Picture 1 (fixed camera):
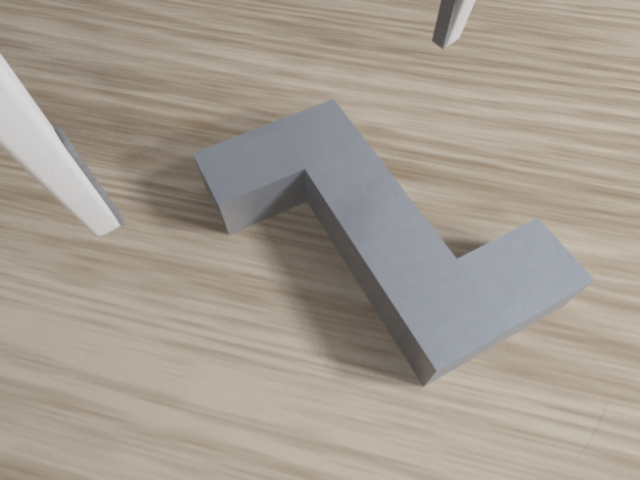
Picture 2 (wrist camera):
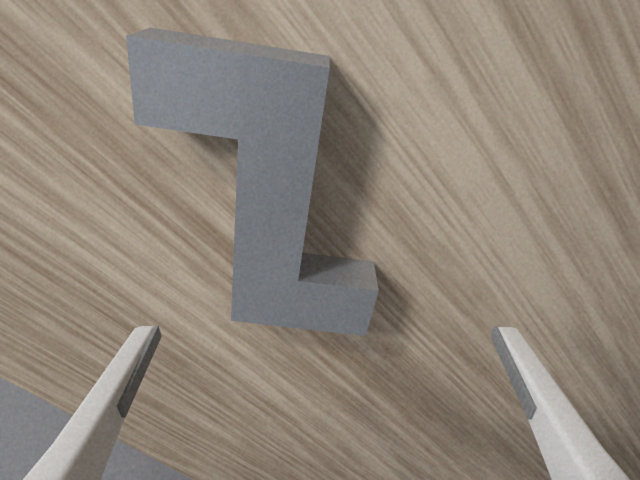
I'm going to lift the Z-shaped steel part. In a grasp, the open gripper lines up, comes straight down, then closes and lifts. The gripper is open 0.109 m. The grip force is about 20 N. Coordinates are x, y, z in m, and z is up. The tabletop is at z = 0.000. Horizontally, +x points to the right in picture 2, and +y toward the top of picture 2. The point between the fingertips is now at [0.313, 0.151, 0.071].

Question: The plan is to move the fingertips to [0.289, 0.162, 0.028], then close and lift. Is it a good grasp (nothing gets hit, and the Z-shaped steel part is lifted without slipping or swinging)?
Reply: No
